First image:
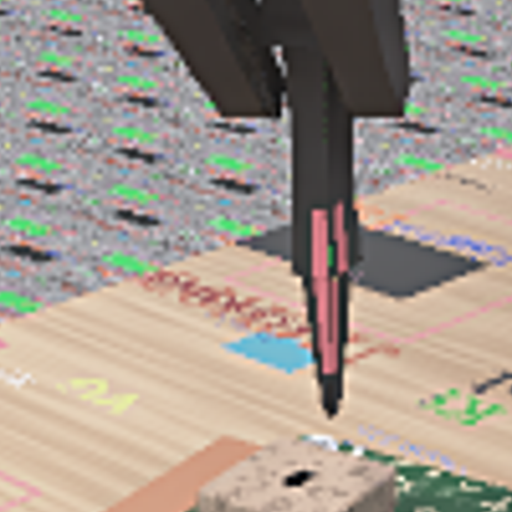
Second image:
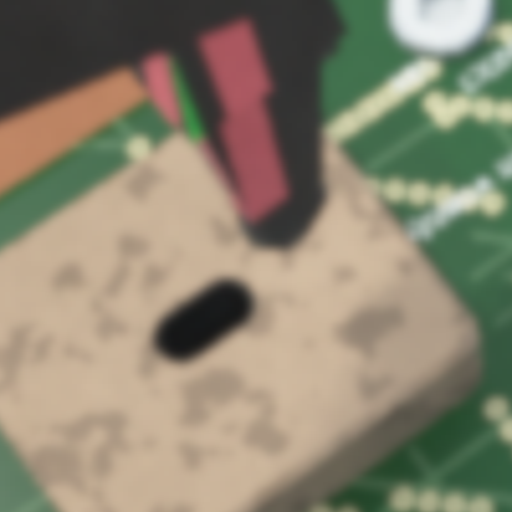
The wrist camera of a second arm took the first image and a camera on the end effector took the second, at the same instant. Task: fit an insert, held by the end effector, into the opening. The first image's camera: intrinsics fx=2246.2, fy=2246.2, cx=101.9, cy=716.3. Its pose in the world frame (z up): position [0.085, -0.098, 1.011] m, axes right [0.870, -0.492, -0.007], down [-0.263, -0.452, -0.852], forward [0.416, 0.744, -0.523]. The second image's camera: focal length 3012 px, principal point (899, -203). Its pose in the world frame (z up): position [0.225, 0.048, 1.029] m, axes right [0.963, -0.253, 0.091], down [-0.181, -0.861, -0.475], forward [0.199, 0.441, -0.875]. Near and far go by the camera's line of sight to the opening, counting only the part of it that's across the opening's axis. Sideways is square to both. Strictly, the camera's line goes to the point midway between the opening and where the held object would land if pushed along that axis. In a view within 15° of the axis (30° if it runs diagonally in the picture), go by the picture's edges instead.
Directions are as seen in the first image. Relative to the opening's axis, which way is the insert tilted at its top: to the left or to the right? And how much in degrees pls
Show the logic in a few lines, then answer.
Tip at (332, 416)
30 mm back along its center line: (322, 152)
If it were straight, that would be at (345, 156)
The difference has a component of 23.1 px to the left
At about 9.38 px/mm, that's 23.1 / 9.38 = 2.5 mm
Its top leans asin(2.5 / 30) = 5° that way, so its tip points to the right
Final answer: left, 5 degrees
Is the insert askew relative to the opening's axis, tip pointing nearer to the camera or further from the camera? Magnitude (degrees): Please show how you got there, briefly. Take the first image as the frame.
Tip at (332, 416)
30 mm back along its center line: (322, 152)
If it were straight, that would be at (345, 156)
The difference has a component of 4.8 px further from the camera
At about 2.89 px/mm, that's 4.8 / 2.89 = 1.7 mm
Its top leans asin(1.7 / 30) = 3° that way, so its tip points nearer to the camera
Final answer: nearer, 3 degrees
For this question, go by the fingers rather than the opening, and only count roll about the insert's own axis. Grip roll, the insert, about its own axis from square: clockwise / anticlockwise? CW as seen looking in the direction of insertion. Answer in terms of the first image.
clockwise
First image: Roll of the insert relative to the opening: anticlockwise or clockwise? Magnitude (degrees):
anticlockwise, 2 degrees
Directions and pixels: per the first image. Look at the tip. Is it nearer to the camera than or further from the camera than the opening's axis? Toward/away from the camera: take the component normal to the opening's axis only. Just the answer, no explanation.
further
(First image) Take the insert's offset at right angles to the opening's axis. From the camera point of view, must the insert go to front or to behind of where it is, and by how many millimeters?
To front, 3.0 mm
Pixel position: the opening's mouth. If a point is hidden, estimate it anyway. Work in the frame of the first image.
(299, 478)
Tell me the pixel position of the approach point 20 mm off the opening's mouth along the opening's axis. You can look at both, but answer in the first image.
(306, 312)
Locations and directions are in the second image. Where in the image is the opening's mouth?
(204, 320)
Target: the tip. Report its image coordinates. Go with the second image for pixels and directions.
(293, 237)
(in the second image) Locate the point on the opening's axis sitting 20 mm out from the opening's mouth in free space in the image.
(145, 150)
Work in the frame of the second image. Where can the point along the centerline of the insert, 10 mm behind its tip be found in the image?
(259, 130)
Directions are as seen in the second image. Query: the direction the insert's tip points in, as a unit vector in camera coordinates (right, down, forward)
[-0.03, 0.55, 0.84]
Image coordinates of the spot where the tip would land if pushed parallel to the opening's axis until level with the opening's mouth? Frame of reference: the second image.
(306, 288)
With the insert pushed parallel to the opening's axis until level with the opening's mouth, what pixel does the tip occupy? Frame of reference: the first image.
(329, 468)
